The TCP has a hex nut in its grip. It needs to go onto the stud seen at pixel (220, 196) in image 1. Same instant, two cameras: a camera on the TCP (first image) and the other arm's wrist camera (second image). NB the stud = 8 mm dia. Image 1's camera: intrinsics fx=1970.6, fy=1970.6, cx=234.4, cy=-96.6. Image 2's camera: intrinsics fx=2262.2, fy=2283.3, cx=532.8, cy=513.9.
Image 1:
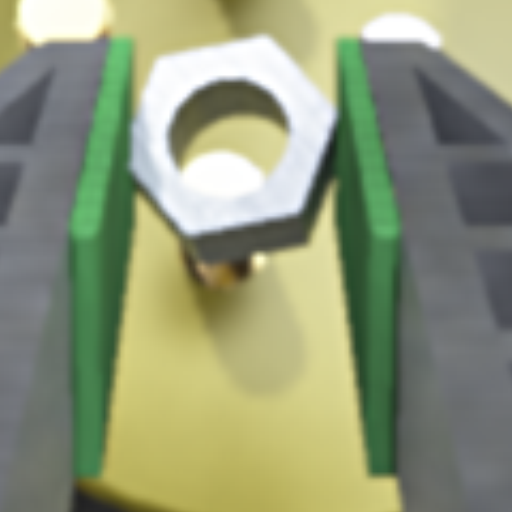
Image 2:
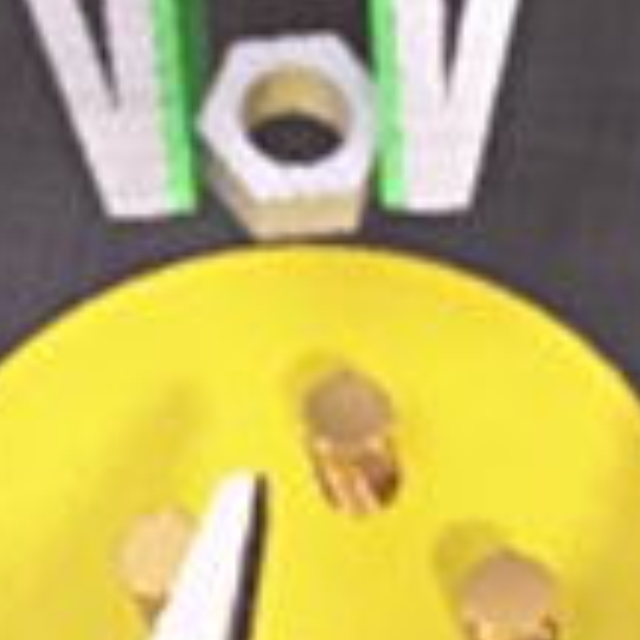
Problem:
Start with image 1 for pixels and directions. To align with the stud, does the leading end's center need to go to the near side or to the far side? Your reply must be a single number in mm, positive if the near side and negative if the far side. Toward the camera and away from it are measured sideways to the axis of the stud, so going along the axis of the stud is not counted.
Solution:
-7.7
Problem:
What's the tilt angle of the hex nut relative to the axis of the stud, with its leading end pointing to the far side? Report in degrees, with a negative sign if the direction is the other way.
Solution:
-3
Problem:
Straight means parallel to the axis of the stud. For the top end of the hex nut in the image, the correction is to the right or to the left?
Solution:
right
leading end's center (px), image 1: (241,172)
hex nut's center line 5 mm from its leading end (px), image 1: (231,144)
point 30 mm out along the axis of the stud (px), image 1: (217,60)
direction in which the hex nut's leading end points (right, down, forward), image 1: [0.13, 0.50, 0.86]
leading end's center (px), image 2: (294,160)
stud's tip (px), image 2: (347,410)
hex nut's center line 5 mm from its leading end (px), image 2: (295,128)
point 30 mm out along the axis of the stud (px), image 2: (311,236)
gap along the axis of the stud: 28.1 mm
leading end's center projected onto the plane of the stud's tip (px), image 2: (329,331)
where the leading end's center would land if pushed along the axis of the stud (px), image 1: (240,285)
